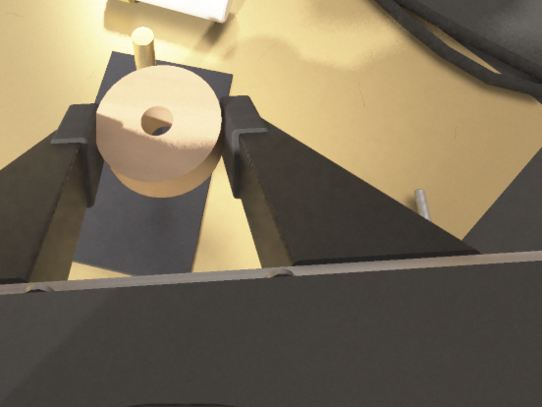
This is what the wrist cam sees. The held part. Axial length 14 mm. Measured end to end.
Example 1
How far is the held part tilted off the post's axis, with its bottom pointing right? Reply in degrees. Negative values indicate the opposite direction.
8
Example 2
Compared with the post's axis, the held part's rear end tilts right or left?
left
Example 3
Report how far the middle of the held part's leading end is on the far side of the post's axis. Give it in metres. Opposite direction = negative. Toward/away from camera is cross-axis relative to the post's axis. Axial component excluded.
-0.0403
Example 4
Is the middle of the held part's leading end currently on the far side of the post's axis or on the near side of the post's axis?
near side
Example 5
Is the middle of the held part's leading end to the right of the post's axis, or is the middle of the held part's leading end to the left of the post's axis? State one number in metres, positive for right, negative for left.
0.0038
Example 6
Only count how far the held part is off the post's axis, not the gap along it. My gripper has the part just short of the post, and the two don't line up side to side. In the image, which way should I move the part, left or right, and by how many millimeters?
Left, 3.8 mm
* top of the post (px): (142, 36)
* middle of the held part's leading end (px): (164, 140)
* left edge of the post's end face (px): (131, 37)
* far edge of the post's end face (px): (141, 27)
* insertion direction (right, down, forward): [0.00, 0.46, 0.89]
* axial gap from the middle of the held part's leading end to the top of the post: 0.0025 m
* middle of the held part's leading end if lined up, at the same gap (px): (142, 31)
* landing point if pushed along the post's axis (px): (165, 143)
